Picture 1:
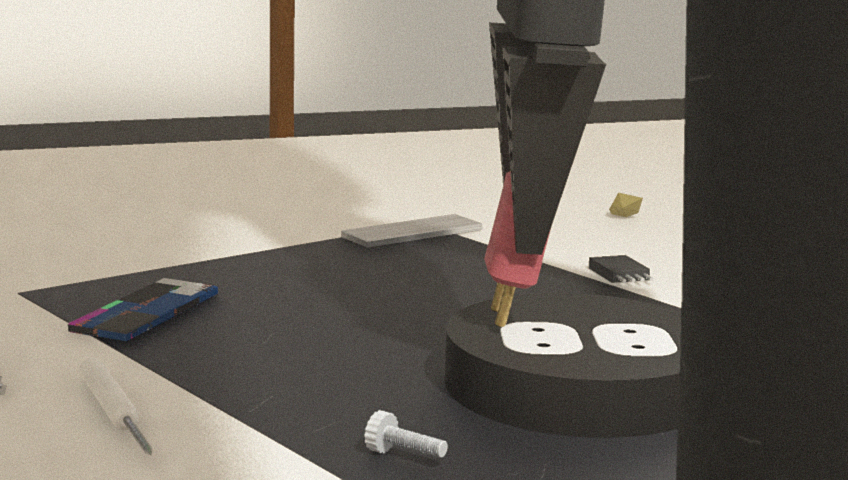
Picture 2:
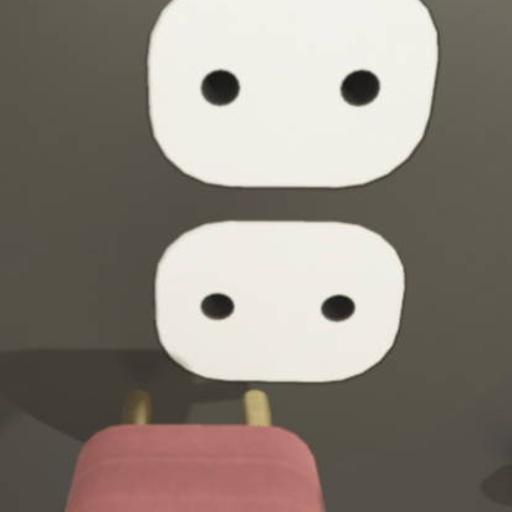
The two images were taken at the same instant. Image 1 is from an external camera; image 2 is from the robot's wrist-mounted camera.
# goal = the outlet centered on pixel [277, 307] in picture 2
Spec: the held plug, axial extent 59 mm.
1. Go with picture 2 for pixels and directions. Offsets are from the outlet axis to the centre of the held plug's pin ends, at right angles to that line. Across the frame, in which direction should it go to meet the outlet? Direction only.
right
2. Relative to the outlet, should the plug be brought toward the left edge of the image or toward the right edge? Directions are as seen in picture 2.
It should be brought toward the right edge.
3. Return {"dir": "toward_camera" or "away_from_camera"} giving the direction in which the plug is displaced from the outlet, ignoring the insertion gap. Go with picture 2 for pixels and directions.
{"dir": "away_from_camera"}
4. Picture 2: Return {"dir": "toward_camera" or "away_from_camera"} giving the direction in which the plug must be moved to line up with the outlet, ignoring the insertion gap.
{"dir": "toward_camera"}
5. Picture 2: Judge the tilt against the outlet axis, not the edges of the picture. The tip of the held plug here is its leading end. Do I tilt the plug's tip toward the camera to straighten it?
Yes.
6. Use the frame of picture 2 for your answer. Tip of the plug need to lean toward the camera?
Yes
